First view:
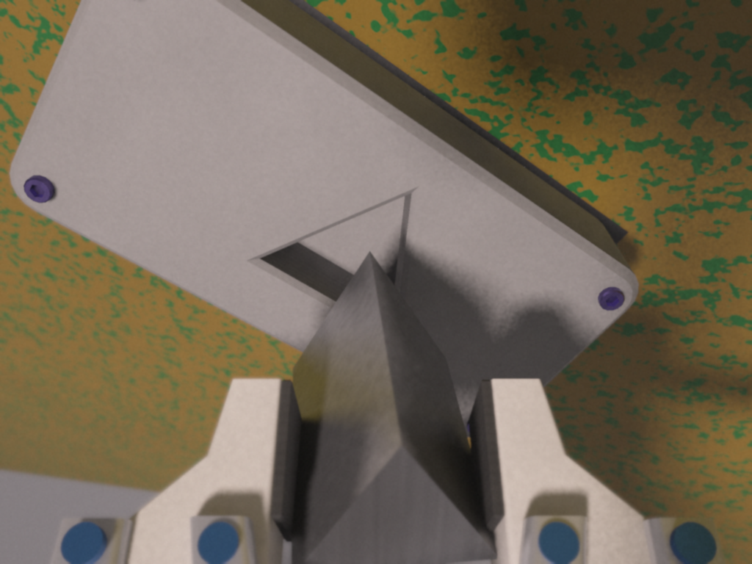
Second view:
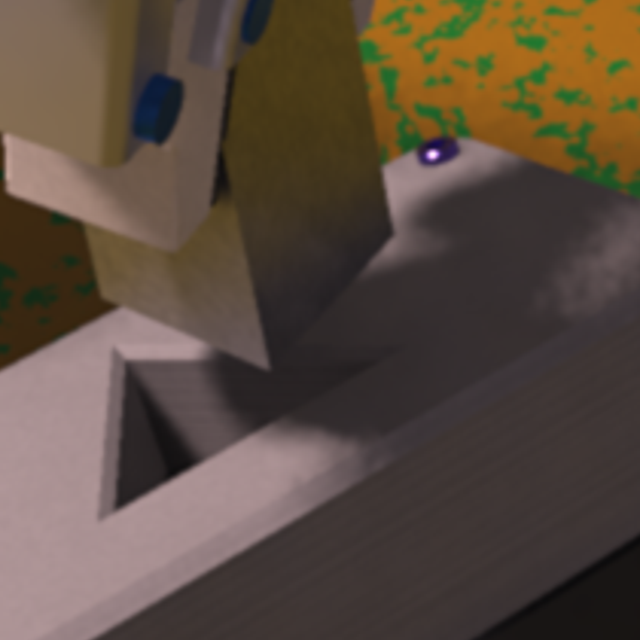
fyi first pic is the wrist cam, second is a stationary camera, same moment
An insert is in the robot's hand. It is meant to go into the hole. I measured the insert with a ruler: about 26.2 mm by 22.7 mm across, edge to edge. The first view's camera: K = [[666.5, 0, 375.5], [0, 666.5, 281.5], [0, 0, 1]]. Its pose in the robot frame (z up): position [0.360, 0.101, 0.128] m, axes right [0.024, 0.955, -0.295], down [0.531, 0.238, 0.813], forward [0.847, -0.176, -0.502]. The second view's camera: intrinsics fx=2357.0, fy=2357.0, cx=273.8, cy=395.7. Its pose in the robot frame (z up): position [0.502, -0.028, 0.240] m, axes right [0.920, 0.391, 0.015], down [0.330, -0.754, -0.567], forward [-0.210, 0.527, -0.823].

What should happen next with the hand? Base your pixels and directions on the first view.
Tilt the insert's back end 6° left and 3° towards the camera, pivoting on its leading end. Turn it 35° clockwise, as seen from its back end. Shift the insert 3 mm left and 6 mm towards the camera. Then push it straight in.
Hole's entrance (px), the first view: x=355, y=268
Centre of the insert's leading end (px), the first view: x=370, y=328
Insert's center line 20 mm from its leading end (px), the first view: x=382, y=420
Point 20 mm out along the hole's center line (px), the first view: x=351, y=339
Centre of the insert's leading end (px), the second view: x=255, y=299
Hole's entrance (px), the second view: x=205, y=400
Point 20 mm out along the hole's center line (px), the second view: x=133, y=198
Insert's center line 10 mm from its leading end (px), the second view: x=231, y=189
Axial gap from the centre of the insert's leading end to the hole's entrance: 8 mm
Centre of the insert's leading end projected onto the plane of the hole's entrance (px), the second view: x=282, y=382
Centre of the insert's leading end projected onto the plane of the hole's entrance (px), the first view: x=370, y=300
